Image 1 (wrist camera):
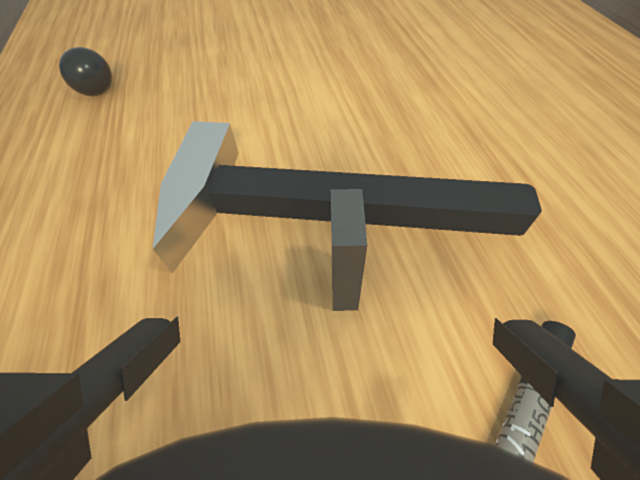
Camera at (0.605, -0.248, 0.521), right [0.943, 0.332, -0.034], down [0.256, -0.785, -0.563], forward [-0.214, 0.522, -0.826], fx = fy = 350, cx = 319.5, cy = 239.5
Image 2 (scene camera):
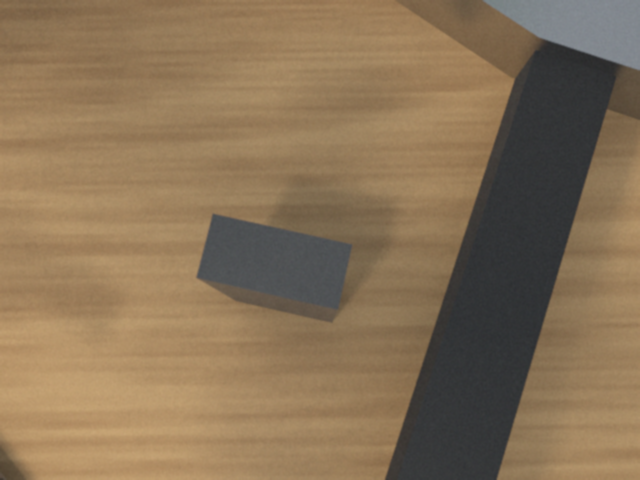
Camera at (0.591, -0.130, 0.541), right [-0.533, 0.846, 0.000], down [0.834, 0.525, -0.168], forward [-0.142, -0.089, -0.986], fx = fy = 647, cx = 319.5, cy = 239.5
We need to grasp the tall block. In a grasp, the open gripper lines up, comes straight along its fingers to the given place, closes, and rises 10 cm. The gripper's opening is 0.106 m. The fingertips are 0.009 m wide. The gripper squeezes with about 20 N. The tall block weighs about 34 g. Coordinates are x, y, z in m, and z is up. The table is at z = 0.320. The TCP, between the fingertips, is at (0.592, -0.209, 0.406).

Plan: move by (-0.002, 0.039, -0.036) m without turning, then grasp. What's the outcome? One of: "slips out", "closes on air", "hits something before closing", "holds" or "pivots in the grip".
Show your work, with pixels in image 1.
Open fingertips: (246, 281) and (467, 281)
Their height above the table: 0.050 m
Way in: clear.
Between the pads: nothing. They close 0.004 m to the side of it.
Answer: closes on air
